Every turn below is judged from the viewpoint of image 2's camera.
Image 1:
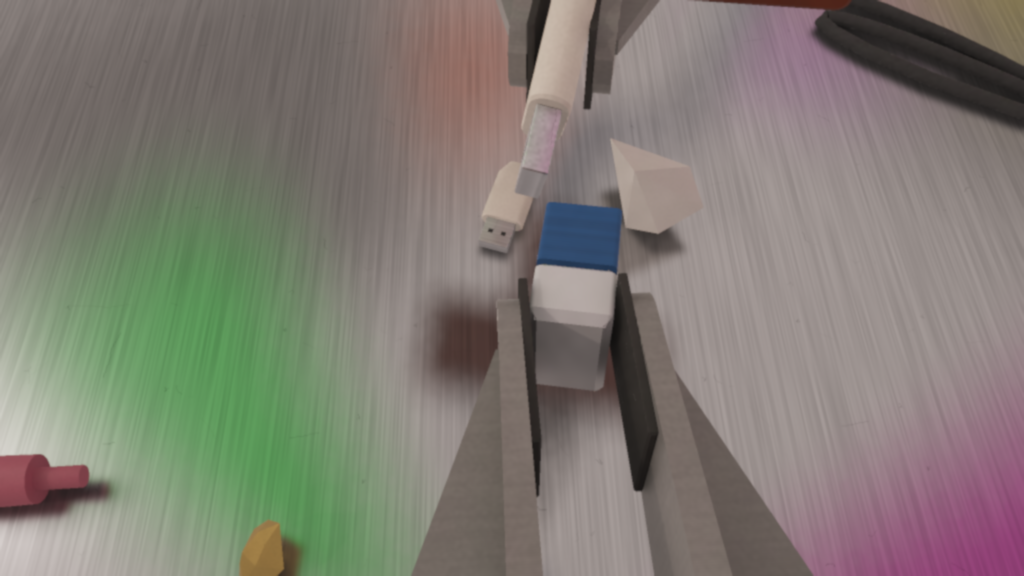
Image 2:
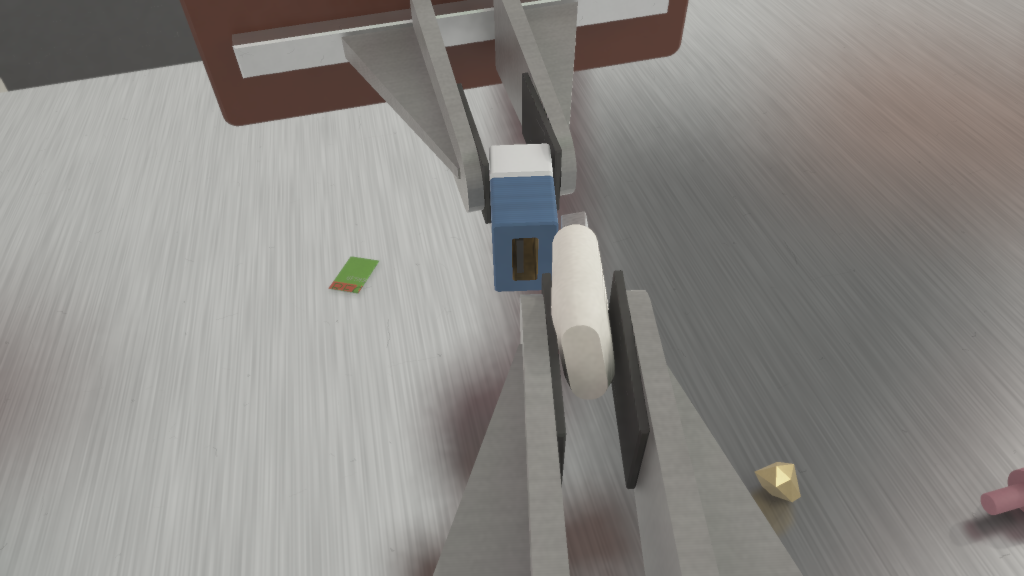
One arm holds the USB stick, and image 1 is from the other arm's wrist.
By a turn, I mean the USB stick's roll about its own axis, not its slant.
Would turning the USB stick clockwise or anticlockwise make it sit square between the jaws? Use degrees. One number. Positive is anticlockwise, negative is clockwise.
-10
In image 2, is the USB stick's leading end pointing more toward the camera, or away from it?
away
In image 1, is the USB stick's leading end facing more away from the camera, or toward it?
toward
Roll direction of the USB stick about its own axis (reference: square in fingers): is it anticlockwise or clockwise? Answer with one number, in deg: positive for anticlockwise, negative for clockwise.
10
